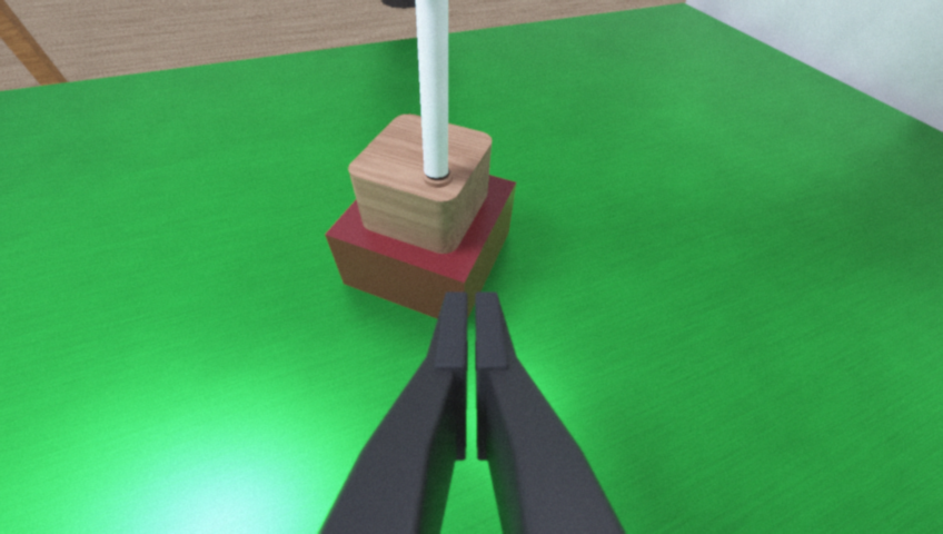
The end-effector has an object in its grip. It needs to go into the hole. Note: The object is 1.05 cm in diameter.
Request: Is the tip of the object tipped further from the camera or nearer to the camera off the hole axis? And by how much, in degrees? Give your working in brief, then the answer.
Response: If it were straight, the object would be seen about 53° from end-on
It's seen about 59° from end-on
Its upper end leans 59 - 53 = 6° further from the camera, so its tip points nearer to the camera
Answer: 6° nearer
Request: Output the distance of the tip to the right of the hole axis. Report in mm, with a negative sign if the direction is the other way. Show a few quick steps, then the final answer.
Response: Tip at (436, 170), hole at (437, 173)
Gap along the axis ≈ 1.8 mm
Pushed straight in, it lands at (436, 174)
Its miss has a component of 1.2 px to the left
Scale that way ≈ 2.25 px/mm
Offset = 1.2 / 2.25 = 0.5 mm
Answer: -0.5
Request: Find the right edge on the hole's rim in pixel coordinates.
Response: (449, 172)
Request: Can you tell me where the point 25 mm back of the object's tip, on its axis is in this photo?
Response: (435, 115)
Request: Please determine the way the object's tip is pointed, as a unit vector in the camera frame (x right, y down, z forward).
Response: [-0.04, 0.71, 0.70]
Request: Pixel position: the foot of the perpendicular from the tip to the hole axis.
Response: (437, 169)
